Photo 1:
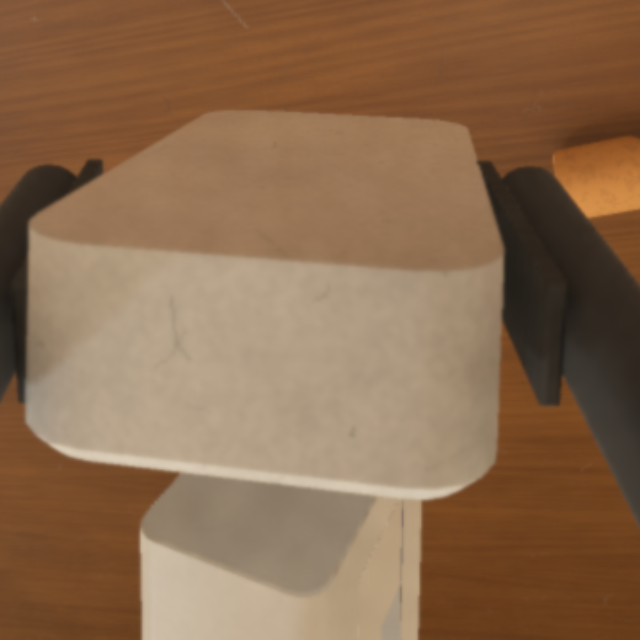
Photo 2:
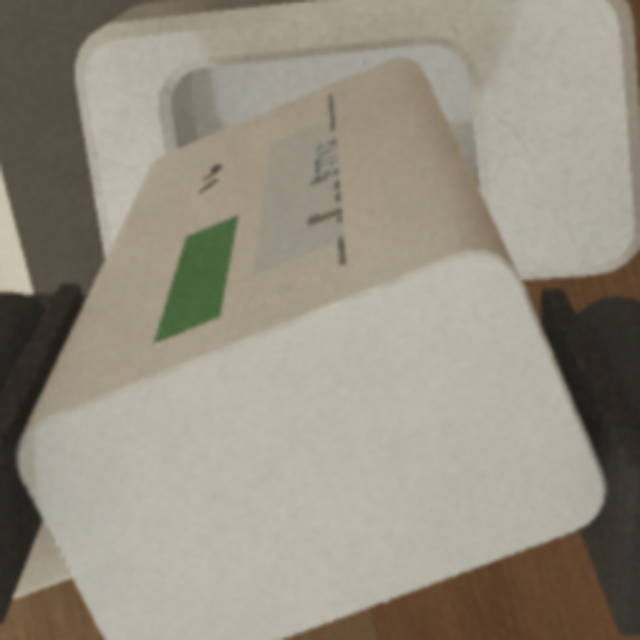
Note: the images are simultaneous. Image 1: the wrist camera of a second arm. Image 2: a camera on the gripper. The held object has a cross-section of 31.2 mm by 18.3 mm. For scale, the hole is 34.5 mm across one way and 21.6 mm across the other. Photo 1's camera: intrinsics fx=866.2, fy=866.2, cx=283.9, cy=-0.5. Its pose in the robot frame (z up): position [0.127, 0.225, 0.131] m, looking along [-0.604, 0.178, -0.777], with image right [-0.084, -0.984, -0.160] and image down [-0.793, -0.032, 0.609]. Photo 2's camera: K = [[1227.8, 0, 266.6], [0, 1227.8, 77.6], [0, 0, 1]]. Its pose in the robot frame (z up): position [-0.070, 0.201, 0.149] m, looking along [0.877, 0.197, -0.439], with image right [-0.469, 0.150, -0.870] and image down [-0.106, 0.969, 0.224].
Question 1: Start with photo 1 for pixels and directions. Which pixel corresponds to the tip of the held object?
(296, 456)
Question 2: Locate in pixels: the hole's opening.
(301, 328)
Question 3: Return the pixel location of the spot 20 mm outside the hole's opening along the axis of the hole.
(296, 526)
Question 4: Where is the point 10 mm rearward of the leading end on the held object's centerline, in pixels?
(296, 547)
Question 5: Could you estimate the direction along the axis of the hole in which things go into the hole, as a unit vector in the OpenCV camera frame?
[0.03, -1.00, -0.02]
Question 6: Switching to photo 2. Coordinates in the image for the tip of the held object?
(310, 186)
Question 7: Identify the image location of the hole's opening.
(323, 150)
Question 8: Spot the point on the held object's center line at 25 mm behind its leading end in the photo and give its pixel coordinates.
(309, 270)
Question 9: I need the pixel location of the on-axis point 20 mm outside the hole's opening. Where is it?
(303, 206)
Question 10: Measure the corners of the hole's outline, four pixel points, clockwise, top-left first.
(163, 73), (465, 42), (484, 228), (190, 251)
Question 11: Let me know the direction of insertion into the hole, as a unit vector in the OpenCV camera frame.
[0.14, -0.22, 0.97]
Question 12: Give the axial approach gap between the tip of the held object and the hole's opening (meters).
0.0128 m
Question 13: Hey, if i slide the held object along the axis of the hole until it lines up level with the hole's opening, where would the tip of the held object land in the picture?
(321, 152)
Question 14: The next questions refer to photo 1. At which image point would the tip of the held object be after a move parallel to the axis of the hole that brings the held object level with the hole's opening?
(300, 328)
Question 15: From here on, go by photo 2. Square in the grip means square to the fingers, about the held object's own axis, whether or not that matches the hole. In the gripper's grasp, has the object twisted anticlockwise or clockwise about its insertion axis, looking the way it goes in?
Anticlockwise
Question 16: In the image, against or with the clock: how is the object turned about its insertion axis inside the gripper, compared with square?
against the clock
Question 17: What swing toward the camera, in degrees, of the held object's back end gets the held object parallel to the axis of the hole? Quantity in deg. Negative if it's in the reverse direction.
-3
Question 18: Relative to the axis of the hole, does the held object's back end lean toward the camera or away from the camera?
toward
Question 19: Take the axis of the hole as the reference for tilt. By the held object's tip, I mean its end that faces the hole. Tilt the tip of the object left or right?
Right
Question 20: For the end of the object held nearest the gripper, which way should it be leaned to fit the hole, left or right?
left
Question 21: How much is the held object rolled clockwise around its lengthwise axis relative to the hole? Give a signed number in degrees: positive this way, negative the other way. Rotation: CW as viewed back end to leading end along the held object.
-16
